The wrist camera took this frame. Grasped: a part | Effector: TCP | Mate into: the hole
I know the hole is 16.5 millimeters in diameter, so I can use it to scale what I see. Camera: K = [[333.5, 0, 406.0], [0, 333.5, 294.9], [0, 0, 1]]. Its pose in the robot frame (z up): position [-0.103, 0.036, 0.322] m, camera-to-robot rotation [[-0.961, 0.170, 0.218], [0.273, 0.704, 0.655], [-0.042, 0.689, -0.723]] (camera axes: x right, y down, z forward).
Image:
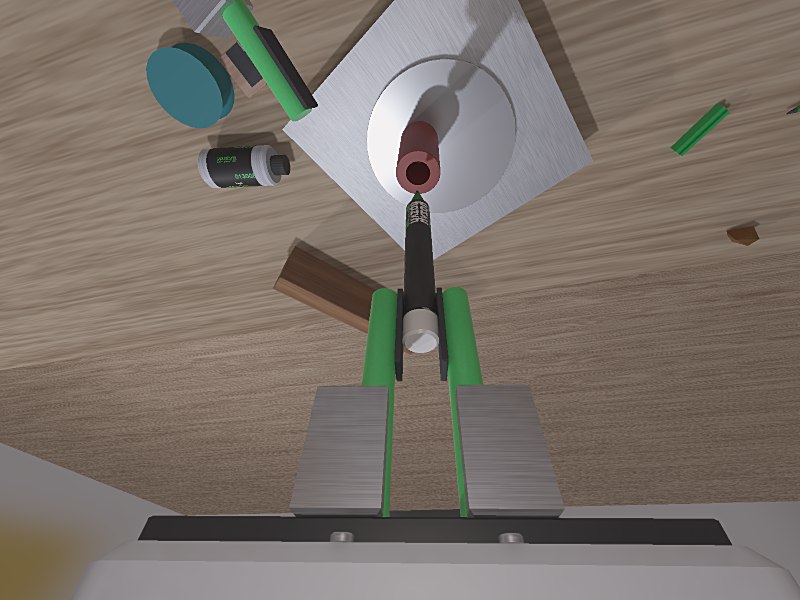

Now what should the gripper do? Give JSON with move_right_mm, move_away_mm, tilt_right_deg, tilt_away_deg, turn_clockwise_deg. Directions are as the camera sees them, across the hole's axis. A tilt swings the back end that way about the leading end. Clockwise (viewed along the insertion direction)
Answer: {"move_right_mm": 0.0, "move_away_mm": -0.7, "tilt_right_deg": -2, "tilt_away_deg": 0, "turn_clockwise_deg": 0}
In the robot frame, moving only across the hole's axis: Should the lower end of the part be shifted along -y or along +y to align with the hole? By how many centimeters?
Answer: 0.1 cm -y
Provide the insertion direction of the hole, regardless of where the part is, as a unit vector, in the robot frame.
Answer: [0.00, 0.00, -1.00]
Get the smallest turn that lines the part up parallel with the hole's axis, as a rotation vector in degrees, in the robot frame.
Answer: [0, 2, 0]
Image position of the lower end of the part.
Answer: (417, 191)
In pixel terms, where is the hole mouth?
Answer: (418, 173)
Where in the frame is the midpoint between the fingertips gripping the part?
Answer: (419, 298)
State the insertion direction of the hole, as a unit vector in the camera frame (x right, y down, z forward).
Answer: [0.04, -0.69, 0.72]
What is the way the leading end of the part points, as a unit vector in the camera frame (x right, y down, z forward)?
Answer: [0.01, -0.69, 0.72]
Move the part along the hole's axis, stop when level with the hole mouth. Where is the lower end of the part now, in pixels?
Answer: (418, 174)
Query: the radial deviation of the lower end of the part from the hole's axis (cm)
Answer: 0.1
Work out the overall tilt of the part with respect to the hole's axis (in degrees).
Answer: 2
